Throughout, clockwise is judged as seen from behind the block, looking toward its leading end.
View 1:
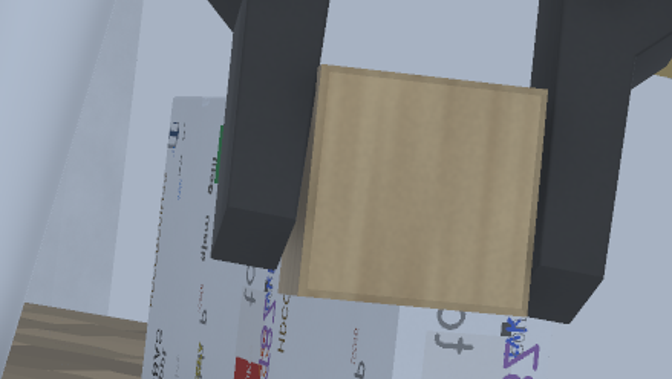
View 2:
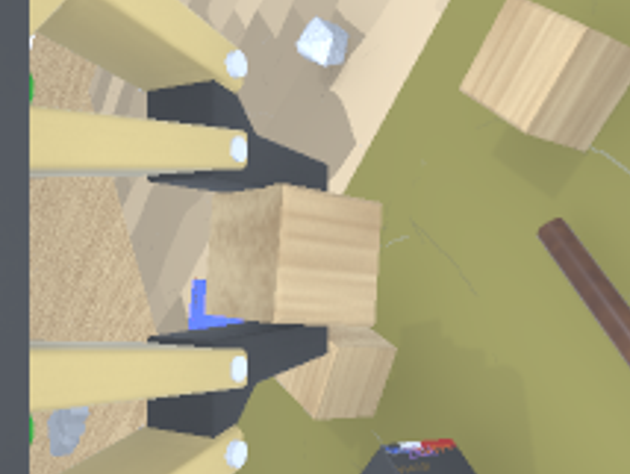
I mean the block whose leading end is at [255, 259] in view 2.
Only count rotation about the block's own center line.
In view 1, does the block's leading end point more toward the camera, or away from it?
Toward

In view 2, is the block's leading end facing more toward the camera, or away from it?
Away

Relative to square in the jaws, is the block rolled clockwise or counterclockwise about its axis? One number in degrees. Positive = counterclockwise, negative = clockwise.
-5
